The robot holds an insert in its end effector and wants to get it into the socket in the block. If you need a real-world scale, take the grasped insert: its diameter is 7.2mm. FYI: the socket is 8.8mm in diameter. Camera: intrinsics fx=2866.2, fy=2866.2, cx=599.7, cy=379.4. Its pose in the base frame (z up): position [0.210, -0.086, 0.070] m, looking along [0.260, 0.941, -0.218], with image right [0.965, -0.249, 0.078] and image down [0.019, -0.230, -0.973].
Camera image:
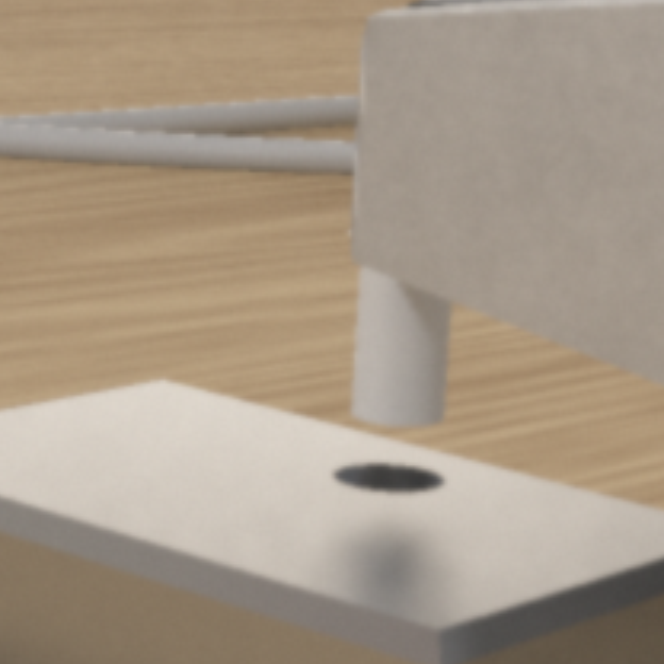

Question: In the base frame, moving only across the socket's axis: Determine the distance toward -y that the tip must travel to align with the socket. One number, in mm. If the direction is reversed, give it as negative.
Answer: 0
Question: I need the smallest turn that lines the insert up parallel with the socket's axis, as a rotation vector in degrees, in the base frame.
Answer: [0, 0, 0]
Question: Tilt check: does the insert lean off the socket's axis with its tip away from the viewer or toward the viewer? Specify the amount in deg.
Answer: toward, 0.1°
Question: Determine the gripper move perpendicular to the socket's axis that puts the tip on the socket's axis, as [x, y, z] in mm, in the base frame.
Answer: [-0.5, -0.5, 0.0]
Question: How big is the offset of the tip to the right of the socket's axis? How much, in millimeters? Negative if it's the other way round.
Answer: 0
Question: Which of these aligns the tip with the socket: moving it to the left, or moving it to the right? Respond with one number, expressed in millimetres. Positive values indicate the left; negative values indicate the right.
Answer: 0
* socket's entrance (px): [389, 477]
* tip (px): [398, 415]
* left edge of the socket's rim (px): [332, 474]
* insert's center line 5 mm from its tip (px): [401, 352]
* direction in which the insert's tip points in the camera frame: [-0.08, 0.97, 0.22]
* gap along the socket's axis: 5 mm
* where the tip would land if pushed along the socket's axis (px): [394, 476]
